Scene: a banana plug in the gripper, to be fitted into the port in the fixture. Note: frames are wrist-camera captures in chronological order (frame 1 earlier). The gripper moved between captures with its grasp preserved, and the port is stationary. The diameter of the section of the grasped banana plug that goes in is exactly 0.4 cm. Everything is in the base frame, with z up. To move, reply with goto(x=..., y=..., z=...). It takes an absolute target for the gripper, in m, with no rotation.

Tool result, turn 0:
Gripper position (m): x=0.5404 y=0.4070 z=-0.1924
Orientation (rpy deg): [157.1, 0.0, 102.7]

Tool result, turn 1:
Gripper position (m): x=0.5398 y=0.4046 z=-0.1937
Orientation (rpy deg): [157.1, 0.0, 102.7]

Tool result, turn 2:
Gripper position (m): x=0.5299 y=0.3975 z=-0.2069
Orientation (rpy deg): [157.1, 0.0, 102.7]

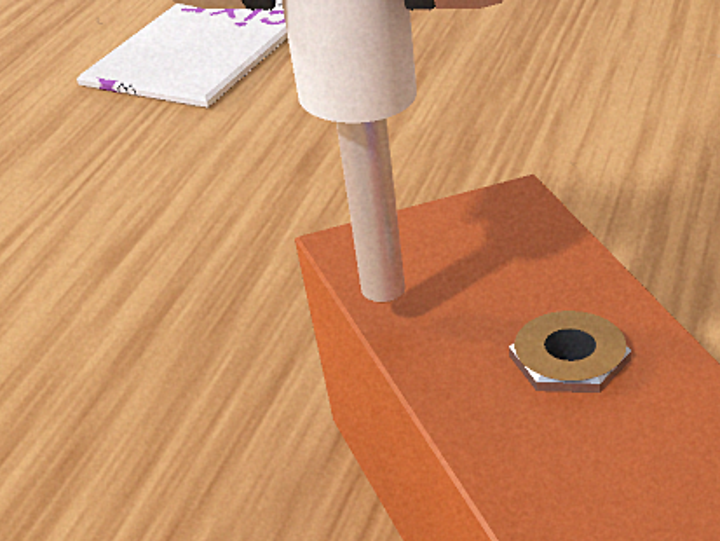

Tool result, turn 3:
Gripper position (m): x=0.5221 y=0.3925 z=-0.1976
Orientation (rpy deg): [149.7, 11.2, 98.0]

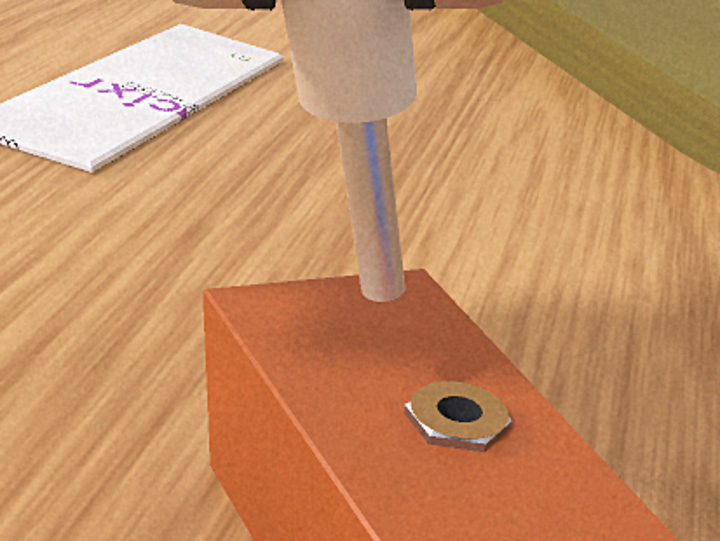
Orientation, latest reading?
[149.7, 11.2, 98.0]
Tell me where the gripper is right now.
x=0.5221 y=0.3925 z=-0.1976
